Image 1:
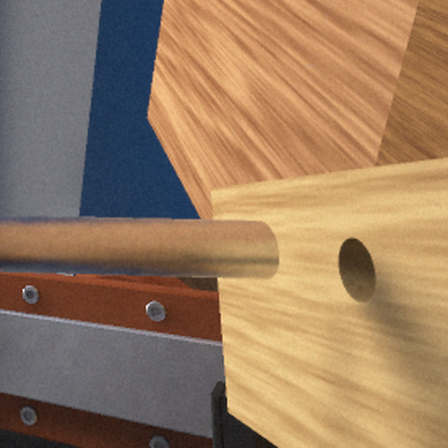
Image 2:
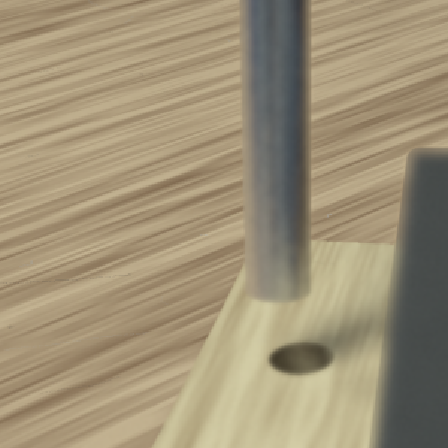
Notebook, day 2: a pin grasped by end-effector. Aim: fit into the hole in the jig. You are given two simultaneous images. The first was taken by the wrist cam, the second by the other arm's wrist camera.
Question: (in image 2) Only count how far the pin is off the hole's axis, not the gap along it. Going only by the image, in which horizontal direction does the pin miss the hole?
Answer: Leftward
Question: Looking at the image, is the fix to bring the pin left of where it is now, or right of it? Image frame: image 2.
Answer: The fix is to bring it right.
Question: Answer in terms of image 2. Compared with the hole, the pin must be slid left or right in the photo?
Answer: Right
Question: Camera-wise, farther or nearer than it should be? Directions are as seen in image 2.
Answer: Nearer
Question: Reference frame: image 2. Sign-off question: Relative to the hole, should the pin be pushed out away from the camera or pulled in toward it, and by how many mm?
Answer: Out away from the camera, 1.1 mm
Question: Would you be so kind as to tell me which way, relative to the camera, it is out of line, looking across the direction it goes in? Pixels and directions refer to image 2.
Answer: Toward the camera
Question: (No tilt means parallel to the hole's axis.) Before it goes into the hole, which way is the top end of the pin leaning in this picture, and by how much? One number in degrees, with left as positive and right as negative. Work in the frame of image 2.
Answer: -3.2°
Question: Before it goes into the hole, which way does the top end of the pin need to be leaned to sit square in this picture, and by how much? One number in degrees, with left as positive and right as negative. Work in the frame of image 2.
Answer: 3.2°
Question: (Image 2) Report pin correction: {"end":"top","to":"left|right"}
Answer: {"end":"top","to":"left"}
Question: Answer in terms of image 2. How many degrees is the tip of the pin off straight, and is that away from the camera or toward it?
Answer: 5.8°, toward the camera
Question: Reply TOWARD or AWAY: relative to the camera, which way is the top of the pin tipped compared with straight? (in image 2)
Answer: AWAY
